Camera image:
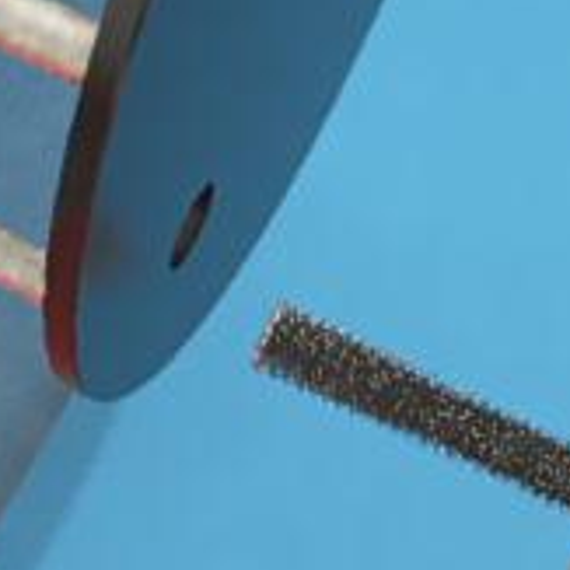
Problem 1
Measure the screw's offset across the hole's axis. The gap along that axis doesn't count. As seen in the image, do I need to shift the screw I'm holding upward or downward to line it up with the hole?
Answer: upward

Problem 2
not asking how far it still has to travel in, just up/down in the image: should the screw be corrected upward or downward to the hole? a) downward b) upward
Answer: b

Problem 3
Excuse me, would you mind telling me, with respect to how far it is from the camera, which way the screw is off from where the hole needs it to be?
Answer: Too far from the camera

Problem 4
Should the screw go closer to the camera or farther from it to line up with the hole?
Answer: Closer
